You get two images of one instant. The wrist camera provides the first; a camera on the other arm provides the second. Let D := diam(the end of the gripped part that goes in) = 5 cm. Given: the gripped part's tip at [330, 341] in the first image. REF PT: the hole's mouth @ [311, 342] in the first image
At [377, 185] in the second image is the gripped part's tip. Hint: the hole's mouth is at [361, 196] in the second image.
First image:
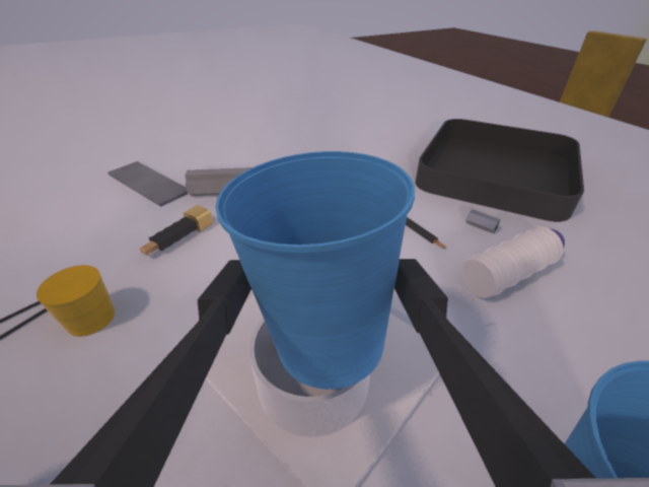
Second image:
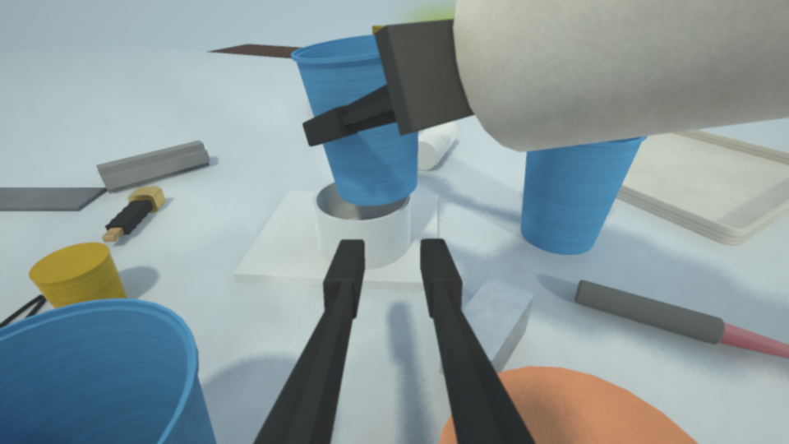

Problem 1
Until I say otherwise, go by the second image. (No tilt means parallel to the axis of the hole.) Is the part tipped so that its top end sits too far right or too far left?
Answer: left
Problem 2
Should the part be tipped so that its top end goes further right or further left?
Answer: right
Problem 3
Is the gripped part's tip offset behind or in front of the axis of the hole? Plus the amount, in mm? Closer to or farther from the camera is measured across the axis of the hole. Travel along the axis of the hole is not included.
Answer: 1.4 mm behind
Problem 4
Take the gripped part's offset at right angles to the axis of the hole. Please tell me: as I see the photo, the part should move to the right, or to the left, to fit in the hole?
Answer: To the left
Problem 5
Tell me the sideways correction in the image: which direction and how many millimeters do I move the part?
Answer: Left, 10.4 mm
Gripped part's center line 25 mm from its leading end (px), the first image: [326, 304]
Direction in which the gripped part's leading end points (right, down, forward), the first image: [0.08, 0.81, 0.58]
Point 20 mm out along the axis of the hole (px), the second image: [359, 167]
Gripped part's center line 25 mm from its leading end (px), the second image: [372, 147]
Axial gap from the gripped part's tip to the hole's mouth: 6.5 mm
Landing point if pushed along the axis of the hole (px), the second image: [378, 194]
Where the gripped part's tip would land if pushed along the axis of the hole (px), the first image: [330, 349]
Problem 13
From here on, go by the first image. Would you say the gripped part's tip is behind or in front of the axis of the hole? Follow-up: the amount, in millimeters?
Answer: 4.7 mm in front
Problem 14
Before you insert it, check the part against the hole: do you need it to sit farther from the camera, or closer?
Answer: Farther
